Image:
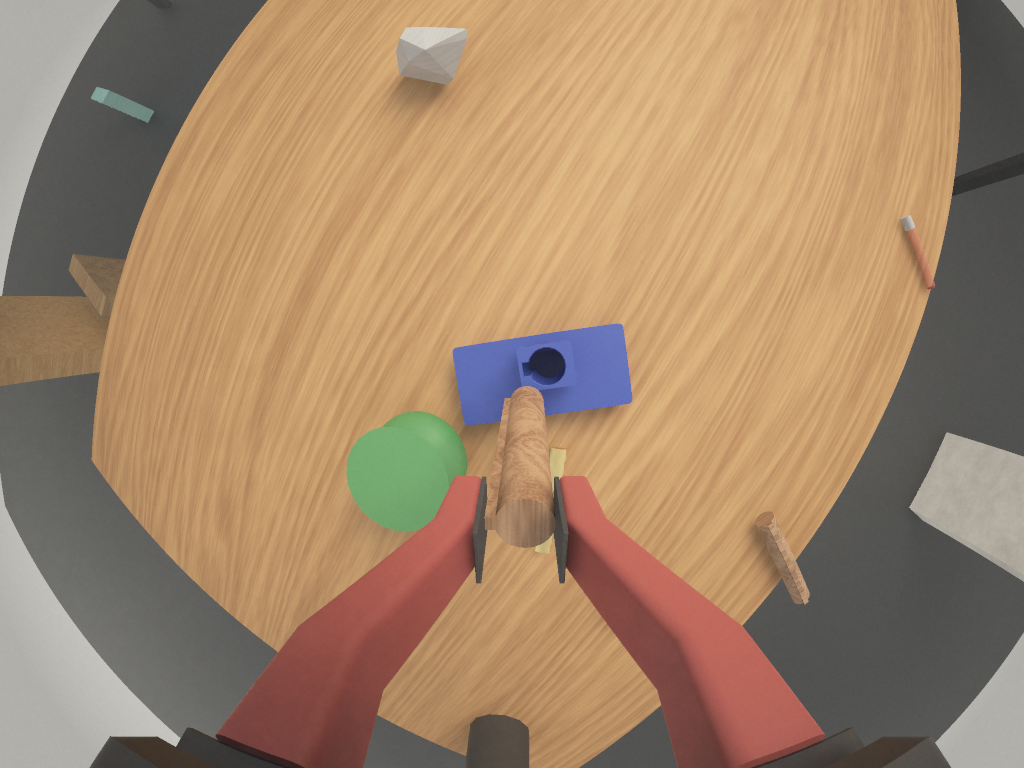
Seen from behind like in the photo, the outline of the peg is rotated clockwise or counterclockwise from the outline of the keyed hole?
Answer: clockwise

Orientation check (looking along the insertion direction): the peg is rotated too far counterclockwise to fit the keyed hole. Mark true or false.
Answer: False

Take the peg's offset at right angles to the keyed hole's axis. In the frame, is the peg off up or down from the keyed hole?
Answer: down

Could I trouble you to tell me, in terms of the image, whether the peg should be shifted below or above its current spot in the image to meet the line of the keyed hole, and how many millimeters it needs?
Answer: Above, 17.1 mm

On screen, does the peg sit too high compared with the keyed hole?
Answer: No

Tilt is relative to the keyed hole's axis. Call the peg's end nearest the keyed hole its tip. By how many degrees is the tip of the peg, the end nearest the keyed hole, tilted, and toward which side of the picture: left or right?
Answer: 4° to the left

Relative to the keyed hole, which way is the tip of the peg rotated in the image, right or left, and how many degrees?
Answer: Left, 4 degrees

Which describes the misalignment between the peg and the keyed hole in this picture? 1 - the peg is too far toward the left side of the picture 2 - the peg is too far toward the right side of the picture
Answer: 1

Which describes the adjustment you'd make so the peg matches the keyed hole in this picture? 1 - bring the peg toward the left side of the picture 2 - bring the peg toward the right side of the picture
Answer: 2

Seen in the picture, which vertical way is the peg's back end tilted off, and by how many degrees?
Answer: Down, 10°

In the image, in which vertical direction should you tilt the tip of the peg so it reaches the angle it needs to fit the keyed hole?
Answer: Down
